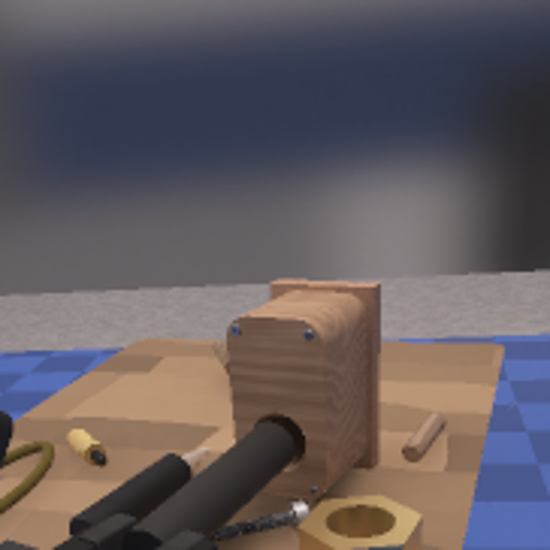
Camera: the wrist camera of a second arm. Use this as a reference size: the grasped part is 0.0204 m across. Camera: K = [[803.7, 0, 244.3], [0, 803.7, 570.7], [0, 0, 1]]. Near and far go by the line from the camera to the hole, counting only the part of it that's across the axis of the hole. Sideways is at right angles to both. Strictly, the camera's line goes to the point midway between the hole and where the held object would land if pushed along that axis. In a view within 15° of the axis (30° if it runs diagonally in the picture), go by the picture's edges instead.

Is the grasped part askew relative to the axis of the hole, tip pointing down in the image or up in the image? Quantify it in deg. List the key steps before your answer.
Tip at [272, 445]
50 mm back along its center line: [209, 501]
If it were straight, that would be at [208, 495]
The difference has a component of 5.0 px down in the image
At about 2.74 px/mm, that's 5.0 / 2.74 = 1.8 mm
Its rear end leans asin(1.8 / 50) = 2° that way, so its tip points up in the image
Answer: up, 2°
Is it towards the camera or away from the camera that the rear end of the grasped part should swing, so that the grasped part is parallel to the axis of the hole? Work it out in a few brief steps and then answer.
Tip at [272, 445]
50 mm back along its center line: [209, 501]
If it were straight, that would be at [208, 495]
The difference has a component of 3.1 px away from the camera
At about 2.02 px/mm, that's 3.1 / 2.02 = 1.5 mm
Its rear end leans asin(1.5 / 50) = 2° that way, so its tip points towards the camera
Answer: towards
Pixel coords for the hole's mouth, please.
[279, 442]
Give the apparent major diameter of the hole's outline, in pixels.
56 px
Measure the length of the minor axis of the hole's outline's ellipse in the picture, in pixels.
46 px
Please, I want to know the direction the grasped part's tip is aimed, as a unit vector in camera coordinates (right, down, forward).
[0.49, -0.52, 0.70]
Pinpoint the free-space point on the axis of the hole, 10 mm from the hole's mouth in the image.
[267, 451]
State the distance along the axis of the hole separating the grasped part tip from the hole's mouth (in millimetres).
5.0 mm
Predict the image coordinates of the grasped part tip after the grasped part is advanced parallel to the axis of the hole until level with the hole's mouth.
[278, 440]
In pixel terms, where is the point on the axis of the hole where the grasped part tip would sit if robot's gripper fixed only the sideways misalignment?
[273, 447]
